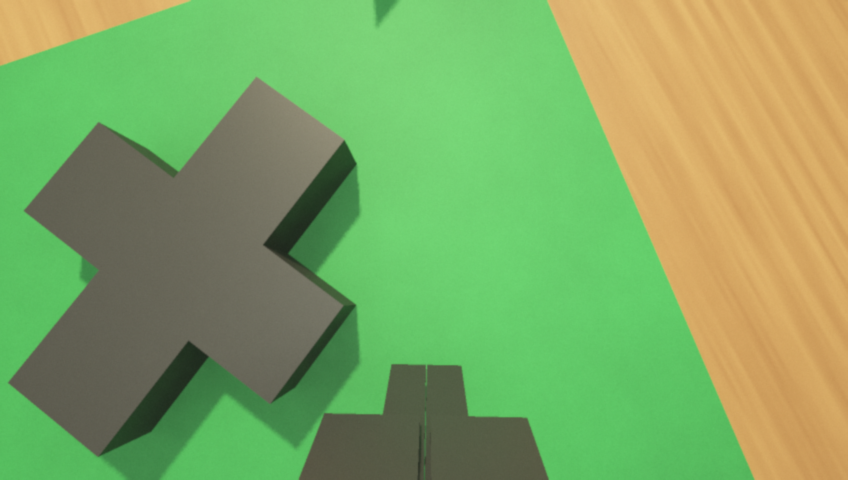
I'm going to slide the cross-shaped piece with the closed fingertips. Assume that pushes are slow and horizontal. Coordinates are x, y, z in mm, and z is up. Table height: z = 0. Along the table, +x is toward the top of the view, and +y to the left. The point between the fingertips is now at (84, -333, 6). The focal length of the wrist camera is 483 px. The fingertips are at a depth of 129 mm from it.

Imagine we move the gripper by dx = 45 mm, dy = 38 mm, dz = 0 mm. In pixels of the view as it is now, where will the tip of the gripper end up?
(288, 227)

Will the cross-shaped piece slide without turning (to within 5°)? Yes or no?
No
